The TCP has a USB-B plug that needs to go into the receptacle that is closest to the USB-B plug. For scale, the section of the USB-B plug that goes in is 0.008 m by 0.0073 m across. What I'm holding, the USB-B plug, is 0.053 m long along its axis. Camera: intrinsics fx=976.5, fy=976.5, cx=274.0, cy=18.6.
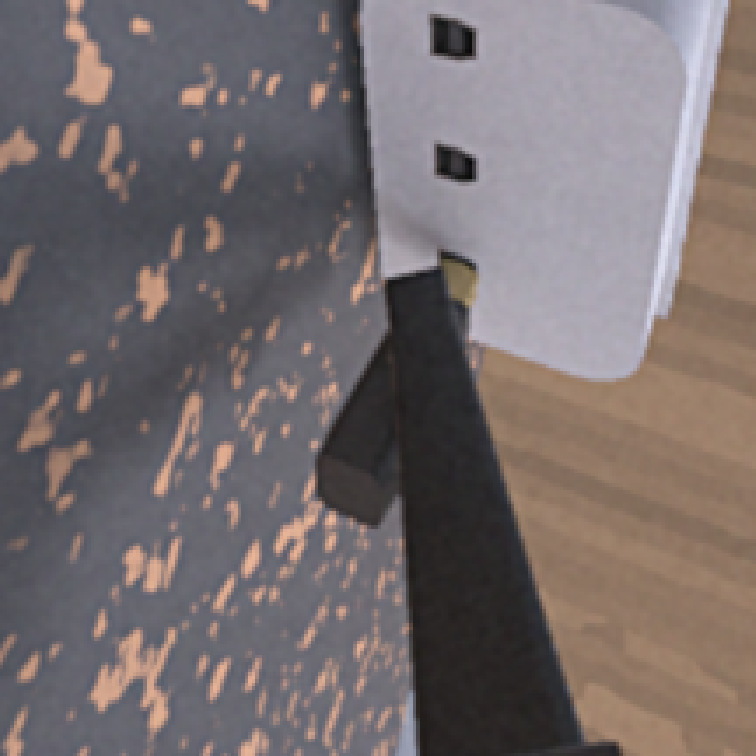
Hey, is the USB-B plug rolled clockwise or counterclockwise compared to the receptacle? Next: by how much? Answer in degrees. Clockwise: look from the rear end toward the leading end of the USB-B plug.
Can't tell exactly from this view: probably between 15 deg clockwise and 19 deg counterclockwise. I'd look again from closer, or from another side.
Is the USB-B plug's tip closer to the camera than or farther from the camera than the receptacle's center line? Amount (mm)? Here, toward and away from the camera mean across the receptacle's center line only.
Closer, 0.5 mm
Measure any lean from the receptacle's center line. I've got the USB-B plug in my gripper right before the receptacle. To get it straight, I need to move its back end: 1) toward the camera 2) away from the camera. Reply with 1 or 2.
2
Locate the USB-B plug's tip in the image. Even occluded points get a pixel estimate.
x=461, y=277
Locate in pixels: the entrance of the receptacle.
x=457, y=268
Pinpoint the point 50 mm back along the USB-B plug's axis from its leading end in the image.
x=355, y=477
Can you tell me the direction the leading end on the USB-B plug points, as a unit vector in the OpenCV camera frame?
[0.48, -0.44, 0.76]
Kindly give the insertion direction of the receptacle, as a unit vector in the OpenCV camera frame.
[0.47, -0.57, 0.68]
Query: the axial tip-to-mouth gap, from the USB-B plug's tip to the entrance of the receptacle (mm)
2.1 mm
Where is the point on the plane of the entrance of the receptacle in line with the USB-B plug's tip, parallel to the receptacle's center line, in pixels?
x=464, y=270
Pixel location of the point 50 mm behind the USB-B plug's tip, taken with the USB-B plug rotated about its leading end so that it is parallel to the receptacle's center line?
x=358, y=504
